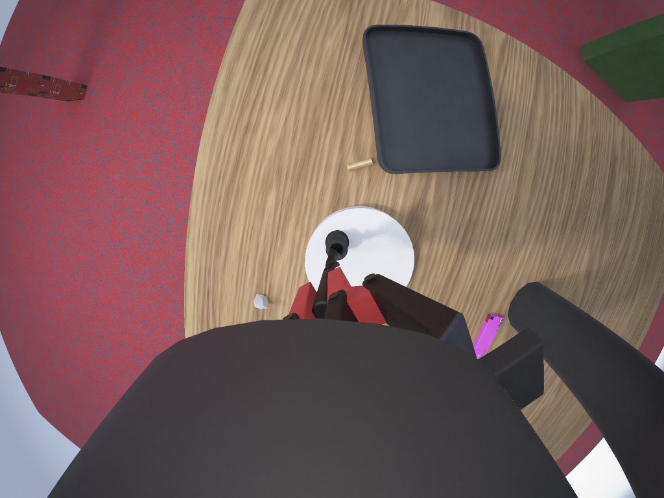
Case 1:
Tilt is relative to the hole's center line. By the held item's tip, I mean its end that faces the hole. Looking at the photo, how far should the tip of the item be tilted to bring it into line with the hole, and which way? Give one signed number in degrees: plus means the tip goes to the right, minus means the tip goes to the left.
-2°
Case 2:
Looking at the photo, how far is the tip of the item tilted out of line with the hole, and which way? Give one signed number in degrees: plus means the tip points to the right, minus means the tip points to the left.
2°
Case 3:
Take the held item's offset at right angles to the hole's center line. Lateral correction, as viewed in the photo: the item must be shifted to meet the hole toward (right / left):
Right
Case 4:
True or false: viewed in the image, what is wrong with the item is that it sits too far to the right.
False
